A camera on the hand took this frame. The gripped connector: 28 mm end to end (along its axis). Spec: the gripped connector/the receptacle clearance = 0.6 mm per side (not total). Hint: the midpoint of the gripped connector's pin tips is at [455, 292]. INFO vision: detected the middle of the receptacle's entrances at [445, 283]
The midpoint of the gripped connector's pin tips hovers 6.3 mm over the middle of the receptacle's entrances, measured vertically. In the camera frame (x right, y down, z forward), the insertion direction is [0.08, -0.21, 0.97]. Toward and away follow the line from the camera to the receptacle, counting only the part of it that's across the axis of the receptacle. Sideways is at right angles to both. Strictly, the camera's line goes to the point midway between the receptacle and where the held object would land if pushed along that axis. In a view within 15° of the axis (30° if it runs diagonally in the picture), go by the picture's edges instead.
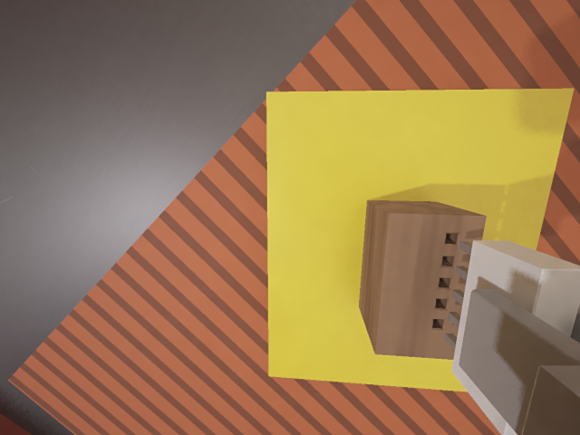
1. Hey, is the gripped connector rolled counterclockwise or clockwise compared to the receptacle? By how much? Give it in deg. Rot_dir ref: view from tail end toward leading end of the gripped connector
counterclockwise, 1 deg

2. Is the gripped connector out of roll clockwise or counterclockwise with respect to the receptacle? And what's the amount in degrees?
counterclockwise, 1 deg

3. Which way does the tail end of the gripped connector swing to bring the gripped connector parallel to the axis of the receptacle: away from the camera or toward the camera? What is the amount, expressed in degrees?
toward, 4 deg

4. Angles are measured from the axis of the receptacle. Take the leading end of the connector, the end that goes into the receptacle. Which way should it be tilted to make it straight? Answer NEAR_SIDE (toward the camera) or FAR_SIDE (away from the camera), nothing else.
FAR_SIDE

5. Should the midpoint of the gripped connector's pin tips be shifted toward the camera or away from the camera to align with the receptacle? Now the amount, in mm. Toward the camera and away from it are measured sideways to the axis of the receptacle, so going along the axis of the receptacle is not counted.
away, 0.1 mm
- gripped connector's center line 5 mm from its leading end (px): [466, 301]
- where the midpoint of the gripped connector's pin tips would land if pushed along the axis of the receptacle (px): [444, 283]
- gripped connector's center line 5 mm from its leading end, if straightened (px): [465, 301]
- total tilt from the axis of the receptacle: 5 deg
